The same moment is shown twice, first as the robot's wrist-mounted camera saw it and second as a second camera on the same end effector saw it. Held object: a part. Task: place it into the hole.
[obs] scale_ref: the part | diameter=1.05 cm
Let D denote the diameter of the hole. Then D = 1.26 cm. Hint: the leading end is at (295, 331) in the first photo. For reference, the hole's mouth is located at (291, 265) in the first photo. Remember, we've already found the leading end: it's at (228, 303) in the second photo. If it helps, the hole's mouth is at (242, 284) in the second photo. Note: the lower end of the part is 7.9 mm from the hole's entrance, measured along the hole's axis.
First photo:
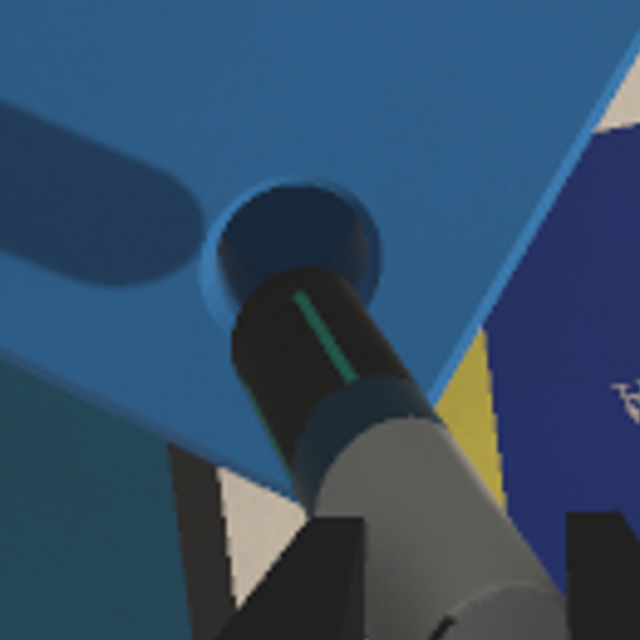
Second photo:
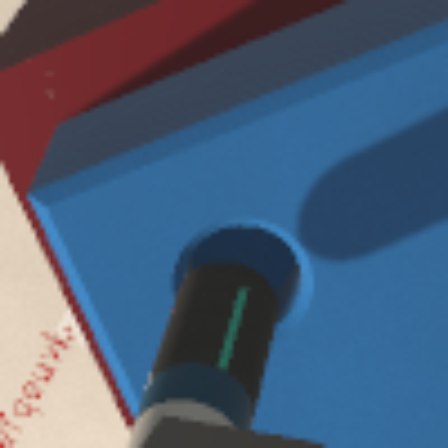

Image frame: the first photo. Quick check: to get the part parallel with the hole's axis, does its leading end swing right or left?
Right
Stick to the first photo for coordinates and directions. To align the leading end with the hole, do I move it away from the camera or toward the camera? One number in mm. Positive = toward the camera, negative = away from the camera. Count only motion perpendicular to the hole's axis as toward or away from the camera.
1.7
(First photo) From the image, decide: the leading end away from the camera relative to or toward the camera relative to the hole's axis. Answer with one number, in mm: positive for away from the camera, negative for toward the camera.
1.7
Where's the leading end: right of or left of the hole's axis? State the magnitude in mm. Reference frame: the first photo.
0.0 mm
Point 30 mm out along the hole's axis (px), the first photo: (302, 469)
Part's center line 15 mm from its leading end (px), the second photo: (204, 386)
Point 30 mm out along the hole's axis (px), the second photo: (239, 400)
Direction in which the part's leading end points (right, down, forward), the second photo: [0.22, -0.58, 0.79]
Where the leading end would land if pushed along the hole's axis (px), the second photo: (229, 276)
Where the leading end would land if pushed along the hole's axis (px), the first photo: (292, 284)
